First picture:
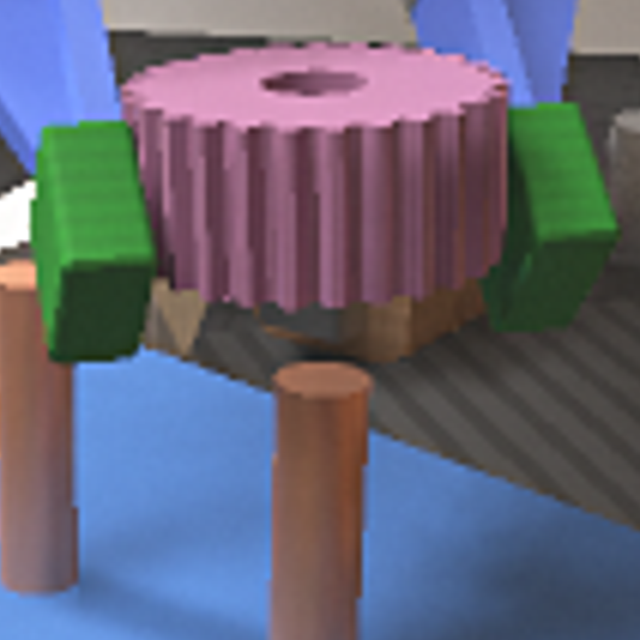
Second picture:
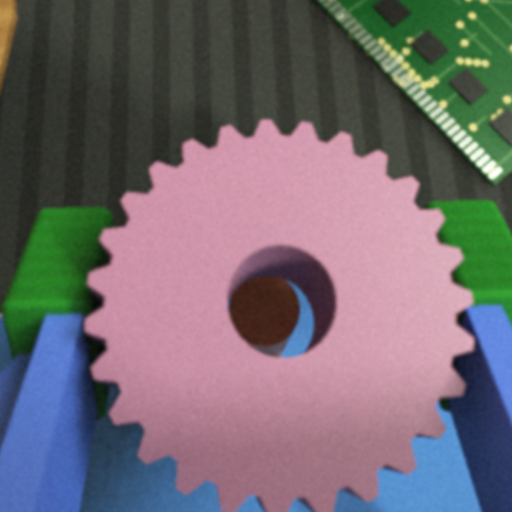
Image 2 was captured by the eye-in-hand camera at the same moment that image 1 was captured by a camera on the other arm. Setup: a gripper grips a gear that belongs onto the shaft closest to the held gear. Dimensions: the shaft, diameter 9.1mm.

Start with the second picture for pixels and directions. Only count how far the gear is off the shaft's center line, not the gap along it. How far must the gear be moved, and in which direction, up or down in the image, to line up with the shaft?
3.1 mm up
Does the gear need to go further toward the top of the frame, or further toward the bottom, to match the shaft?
Further toward the top
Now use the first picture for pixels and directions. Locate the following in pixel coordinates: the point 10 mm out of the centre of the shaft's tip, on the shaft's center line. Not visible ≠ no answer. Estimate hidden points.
[326, 279]
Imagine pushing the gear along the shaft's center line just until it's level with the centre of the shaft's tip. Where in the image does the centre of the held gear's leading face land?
[313, 367]
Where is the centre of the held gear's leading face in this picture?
[317, 247]
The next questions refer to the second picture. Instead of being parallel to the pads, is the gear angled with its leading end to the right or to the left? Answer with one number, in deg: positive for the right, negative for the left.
-3
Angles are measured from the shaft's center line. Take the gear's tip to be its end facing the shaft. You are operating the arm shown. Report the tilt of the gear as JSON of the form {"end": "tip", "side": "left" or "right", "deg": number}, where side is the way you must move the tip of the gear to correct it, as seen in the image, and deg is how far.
{"end": "tip", "side": "right", "deg": 3}
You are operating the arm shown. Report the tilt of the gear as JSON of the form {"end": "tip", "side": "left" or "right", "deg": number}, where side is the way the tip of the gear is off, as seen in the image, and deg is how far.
{"end": "tip", "side": "left", "deg": 3}
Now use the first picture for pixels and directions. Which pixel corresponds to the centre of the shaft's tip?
[322, 378]
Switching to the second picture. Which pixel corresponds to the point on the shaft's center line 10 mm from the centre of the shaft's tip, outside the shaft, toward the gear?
[266, 295]
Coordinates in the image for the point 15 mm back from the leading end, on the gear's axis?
[281, 300]
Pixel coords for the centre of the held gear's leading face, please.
[268, 321]
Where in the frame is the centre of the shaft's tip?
[264, 308]
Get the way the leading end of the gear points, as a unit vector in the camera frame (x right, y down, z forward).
[-0.06, 0.40, 0.91]
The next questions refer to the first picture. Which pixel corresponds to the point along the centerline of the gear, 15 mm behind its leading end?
[315, 90]
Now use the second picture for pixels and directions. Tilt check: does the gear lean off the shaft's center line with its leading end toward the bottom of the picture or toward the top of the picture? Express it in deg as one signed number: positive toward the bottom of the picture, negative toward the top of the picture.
0
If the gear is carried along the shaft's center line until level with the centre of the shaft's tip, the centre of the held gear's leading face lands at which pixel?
[265, 334]
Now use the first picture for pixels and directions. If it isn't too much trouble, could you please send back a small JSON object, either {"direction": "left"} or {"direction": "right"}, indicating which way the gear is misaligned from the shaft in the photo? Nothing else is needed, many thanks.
{"direction": "left"}
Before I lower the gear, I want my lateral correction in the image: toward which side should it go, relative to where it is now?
The right.
